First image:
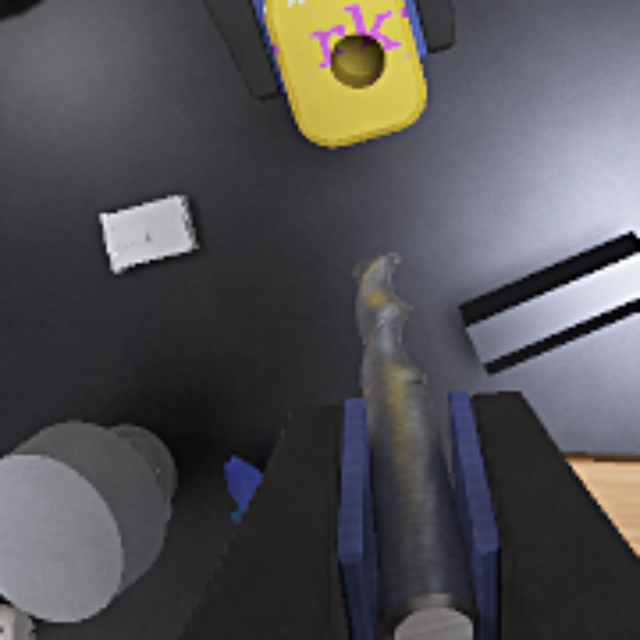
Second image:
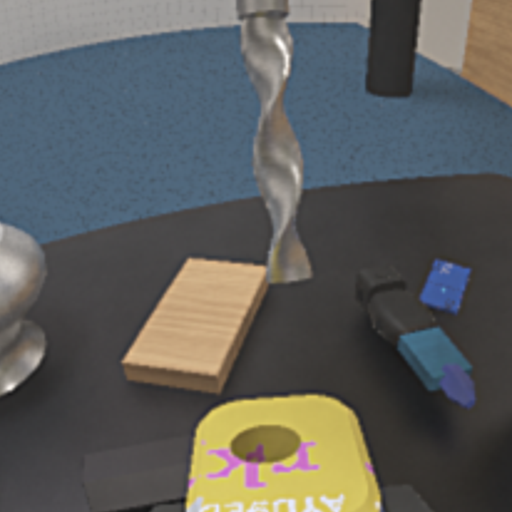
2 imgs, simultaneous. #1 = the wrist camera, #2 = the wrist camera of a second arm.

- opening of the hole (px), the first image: [358, 61]
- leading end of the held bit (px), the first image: [376, 264]
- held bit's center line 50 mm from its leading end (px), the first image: [403, 443]
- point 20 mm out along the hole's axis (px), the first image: [355, 74]
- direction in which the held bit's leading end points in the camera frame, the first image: [-0.11, -0.47, 0.88]
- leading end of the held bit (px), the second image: [289, 278]
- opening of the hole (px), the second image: [265, 443]
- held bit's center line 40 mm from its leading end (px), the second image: [265, 35]
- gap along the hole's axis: 11.9 mm
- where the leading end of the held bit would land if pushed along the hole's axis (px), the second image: [292, 344]
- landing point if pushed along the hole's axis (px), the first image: [376, 241]

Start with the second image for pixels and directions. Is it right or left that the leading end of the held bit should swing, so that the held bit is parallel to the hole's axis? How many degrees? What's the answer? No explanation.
left, 2 deg

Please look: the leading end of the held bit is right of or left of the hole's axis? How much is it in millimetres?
right, 4.9 mm

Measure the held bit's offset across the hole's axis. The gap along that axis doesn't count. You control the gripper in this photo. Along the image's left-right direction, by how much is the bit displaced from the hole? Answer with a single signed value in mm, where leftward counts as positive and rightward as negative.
-4.9 mm

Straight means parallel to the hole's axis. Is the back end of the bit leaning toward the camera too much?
No

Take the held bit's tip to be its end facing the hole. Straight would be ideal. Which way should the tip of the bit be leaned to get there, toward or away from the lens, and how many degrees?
Away from the lens, 3°

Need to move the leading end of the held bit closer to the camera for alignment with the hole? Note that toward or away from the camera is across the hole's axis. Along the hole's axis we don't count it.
yes

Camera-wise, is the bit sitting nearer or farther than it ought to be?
farther

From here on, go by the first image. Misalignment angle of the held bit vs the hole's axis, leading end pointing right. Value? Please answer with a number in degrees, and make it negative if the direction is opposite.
-3
